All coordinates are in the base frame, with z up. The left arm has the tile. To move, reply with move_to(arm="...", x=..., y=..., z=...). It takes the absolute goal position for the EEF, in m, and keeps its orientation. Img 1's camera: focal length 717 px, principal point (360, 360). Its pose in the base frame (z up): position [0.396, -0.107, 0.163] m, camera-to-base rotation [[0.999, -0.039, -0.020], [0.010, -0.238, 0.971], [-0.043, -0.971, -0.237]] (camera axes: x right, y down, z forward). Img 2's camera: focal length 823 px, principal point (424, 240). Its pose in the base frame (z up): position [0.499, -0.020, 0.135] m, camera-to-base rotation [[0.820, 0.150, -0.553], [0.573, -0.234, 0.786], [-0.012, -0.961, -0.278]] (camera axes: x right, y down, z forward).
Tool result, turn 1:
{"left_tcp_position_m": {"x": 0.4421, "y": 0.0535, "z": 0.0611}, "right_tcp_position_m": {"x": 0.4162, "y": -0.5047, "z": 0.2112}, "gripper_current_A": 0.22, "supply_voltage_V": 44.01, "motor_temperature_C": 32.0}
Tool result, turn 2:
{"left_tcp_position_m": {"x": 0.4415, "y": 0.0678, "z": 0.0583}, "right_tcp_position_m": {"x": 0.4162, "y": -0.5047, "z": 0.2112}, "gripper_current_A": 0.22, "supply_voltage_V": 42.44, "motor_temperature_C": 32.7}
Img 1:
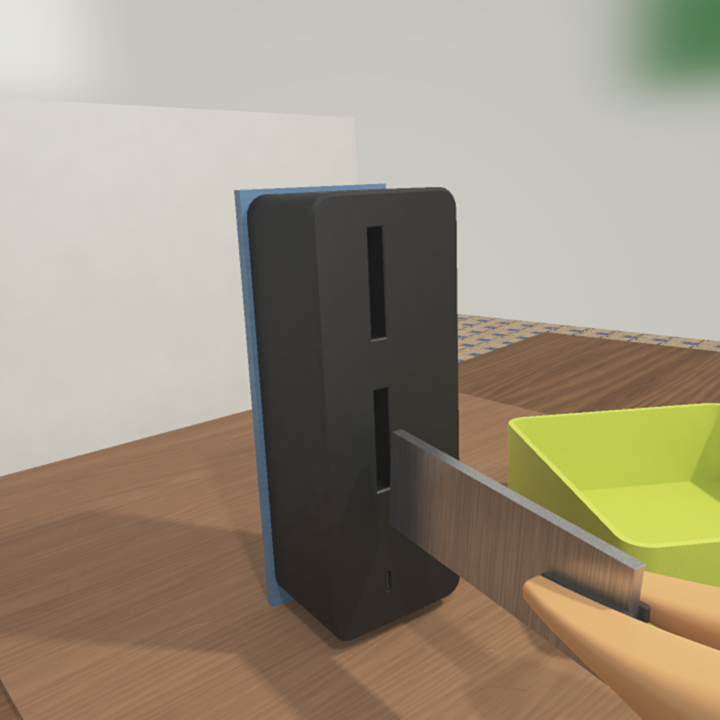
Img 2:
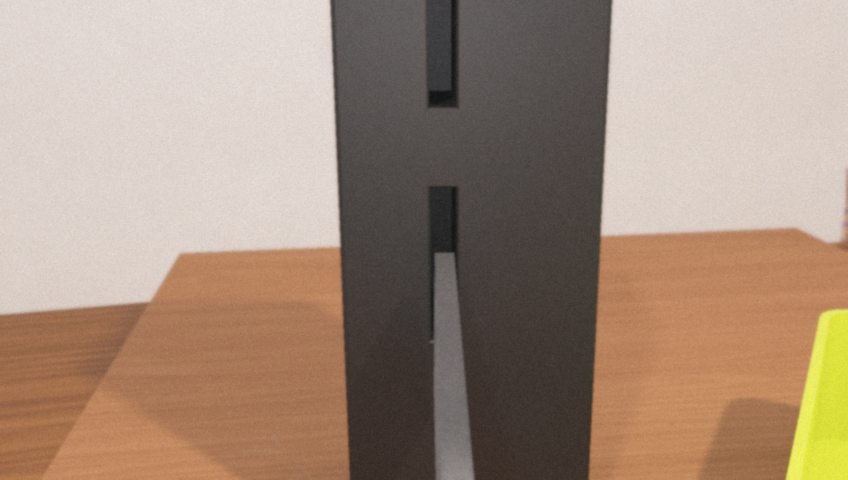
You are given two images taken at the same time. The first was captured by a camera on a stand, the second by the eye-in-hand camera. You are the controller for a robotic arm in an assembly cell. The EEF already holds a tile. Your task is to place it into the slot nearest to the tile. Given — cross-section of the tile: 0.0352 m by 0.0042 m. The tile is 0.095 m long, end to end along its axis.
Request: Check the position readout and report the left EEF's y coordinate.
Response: 0.0678 m
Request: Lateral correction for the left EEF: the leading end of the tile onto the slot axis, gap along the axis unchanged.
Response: move_to(arm="left", x=0.4417, y=0.0679, z=0.0699)
